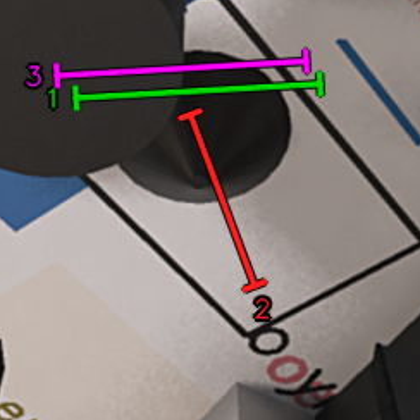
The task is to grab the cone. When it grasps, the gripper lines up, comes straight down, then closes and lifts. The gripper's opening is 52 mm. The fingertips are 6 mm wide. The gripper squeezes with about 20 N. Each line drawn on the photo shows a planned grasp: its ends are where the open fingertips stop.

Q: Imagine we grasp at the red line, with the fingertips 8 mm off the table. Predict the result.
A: A finger hits the cone on the way in.
